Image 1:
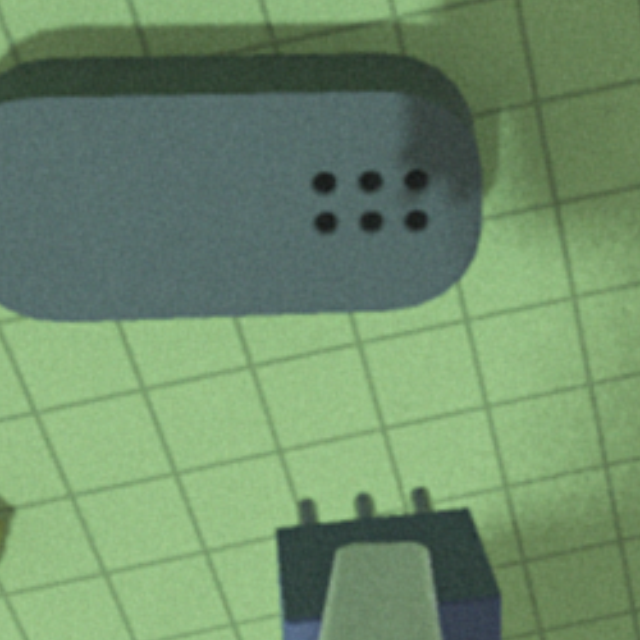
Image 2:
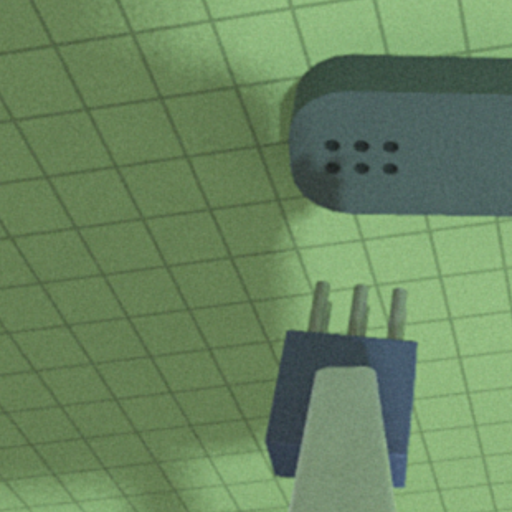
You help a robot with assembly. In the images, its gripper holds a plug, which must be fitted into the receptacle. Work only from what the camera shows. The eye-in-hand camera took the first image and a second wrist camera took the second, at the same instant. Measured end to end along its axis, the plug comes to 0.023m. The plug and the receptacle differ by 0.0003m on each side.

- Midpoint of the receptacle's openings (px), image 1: [371, 202]
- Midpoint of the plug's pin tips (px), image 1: [364, 527]
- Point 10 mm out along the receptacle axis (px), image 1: [373, 247]
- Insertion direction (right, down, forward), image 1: [-0.12, -0.48, 0.87]
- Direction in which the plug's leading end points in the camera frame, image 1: [-0.21, -0.27, 0.94]
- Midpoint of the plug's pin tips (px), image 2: [362, 297]
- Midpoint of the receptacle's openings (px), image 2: [361, 158]
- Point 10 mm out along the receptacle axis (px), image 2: [359, 197]
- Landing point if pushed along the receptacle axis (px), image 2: [371, 109]
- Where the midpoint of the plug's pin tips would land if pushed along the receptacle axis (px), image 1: [357, 285]
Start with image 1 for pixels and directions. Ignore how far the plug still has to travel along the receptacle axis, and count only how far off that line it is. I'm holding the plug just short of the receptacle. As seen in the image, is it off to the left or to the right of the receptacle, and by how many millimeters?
To the left, 1.9 mm
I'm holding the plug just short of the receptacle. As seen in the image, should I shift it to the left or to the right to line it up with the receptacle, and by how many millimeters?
To the right, 1.9 mm
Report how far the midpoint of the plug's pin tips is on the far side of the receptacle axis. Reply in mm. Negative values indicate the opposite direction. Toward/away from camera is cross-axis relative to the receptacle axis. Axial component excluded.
10.8
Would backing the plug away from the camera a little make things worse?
Yes
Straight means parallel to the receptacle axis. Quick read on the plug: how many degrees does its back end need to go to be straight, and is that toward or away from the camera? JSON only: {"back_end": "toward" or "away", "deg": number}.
{"back_end": "away", "deg": 12}
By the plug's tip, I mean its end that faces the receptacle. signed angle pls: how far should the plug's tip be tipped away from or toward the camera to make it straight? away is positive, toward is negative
-12°
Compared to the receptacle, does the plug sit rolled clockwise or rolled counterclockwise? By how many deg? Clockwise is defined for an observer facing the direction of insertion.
0 deg
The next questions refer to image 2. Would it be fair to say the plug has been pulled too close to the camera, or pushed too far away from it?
pulled
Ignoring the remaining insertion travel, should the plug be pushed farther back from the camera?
Yes.
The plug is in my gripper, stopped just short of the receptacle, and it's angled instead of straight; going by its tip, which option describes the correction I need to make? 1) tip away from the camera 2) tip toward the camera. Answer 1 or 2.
1
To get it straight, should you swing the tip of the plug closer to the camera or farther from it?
farther
